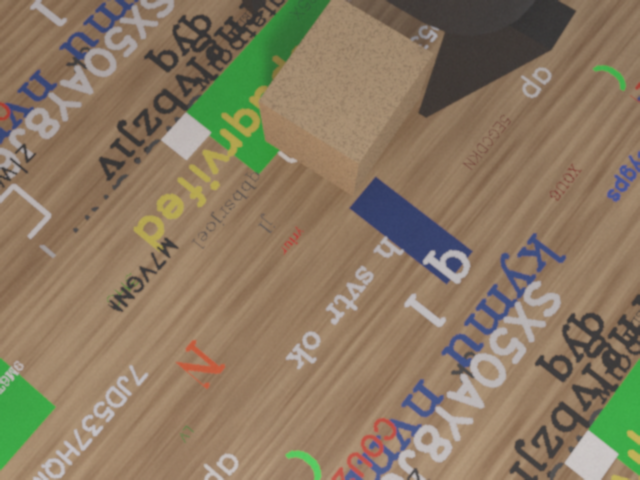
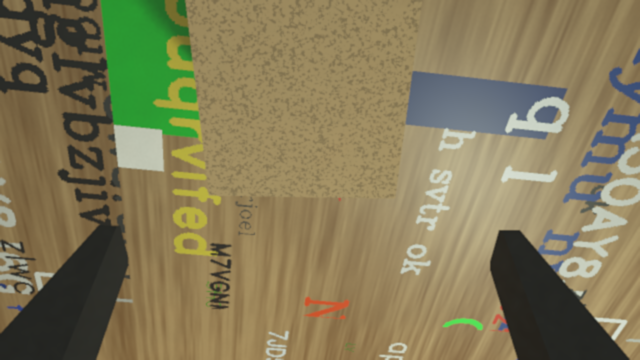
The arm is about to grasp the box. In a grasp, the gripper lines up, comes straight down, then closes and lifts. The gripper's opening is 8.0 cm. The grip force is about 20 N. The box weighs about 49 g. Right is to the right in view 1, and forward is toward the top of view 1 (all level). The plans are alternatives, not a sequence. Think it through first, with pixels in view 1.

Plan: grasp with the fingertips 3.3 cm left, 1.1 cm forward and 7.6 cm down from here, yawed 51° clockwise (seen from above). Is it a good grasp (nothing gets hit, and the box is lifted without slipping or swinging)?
Open fingertips: (266, 29) and (279, 175)
Their height above the table: 2.1 cm
Way in: clear.
The fingers overlap it by 3.2 cm from their tips.
They meet a corner or a slope.
That's too steep for friction to hold.
Answer: No

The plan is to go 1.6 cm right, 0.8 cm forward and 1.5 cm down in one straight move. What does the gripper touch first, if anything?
Path of the gripper's tip: (342, 53) to (378, 51)
Height above the table: 9.7 cm to 8.2 cm
Nothing is in the way.
Answer: Nothing

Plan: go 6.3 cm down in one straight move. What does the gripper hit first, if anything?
Path of the gripper's tip: (342, 53) to (338, 111)
Height above the table: 9.7 cm to 3.4 cm
Nothing is in the way.
Answer: Nothing

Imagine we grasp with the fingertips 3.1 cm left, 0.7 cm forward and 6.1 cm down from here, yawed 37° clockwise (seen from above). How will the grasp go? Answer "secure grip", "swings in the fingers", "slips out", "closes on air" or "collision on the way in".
Open fingertips: (249, 27) and (302, 170)
Their height above the table: 3.6 cm
Way in: clear.
The fingers overlap it by 1.7 cm from their tips.
They meet a corner or a slope.
That's too steep for friction to hold.
Answer: slips out

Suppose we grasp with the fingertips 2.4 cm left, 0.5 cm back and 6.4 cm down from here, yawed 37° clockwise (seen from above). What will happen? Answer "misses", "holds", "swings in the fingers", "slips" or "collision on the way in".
Open fingertips: (263, 51) and (317, 195)
Their height above the table: 3.3 cm
Way in: clear.
The fingers overlap it by 2.1 cm from their tips.
They meet a corner or a slope.
That's too steep for friction to hold.
Answer: slips

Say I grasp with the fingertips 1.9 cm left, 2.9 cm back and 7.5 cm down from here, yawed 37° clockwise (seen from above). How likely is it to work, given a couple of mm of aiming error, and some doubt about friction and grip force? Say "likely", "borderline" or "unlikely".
Open fingertips: (274, 104) and (327, 248)
Their height above the table: 2.2 cm
Way in: a finger hits the box at (276, 76).
Answer: unlikely

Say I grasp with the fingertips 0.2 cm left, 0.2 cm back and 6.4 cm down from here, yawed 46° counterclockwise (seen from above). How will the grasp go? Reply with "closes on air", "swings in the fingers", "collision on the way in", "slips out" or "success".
Open fingertips: (255, 132) and (413, 98)
Their height above the table: 3.3 cm
Way in: a finger hits the box at (417, 78).
Answer: collision on the way in
